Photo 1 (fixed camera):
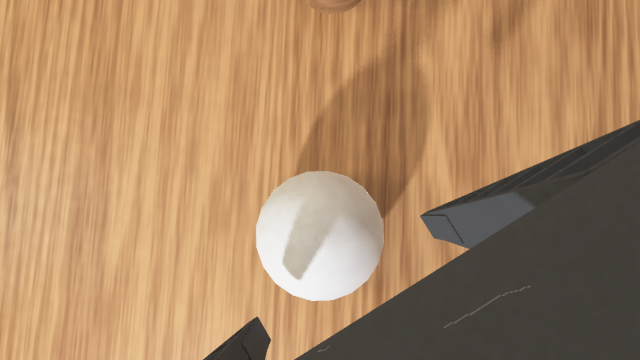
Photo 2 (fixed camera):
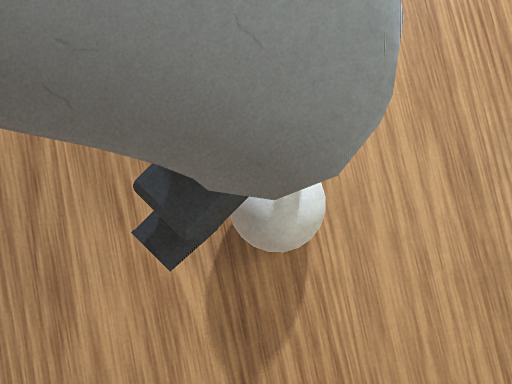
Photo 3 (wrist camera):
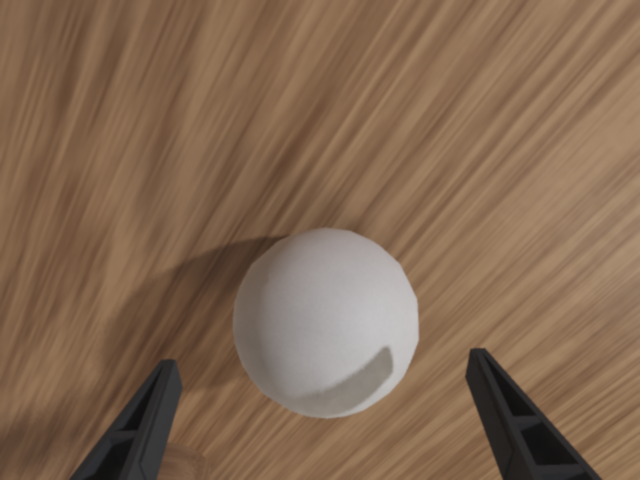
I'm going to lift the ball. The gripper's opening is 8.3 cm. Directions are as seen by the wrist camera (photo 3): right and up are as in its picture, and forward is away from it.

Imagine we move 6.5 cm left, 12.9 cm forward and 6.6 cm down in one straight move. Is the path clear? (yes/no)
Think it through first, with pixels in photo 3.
Path of the gripper's tip: (323, 368) to (205, 422)
Height above the table: 7.8 cm to 0.1 cm
After 3.7 cm, a finger hits the ball at (398, 373).
Answer: no

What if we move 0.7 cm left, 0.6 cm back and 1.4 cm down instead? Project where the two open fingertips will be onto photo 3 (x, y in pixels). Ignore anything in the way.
(149, 432) and (450, 420)

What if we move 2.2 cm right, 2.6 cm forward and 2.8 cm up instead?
(265, 270) and (506, 262)

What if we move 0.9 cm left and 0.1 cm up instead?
(147, 371) and (435, 360)
